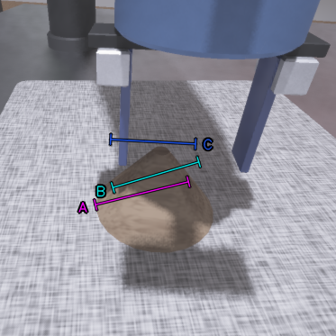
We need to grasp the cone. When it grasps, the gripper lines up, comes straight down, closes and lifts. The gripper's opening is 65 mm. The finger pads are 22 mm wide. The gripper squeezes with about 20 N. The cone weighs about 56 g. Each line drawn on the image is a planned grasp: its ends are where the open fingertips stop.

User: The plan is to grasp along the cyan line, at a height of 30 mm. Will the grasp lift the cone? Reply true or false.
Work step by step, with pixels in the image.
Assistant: Open fingertips: [112, 187] and [198, 161]
Way in: clear.
The fingers overlap it by 17 mm from their tips.
They meet a corner or a slope.
That's too steep for friction to hold.
Answer: false
